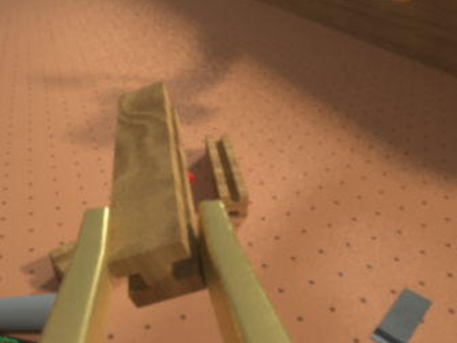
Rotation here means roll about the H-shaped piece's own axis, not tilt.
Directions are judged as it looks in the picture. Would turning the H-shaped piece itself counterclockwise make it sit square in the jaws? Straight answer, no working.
no
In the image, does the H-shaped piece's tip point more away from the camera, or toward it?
away
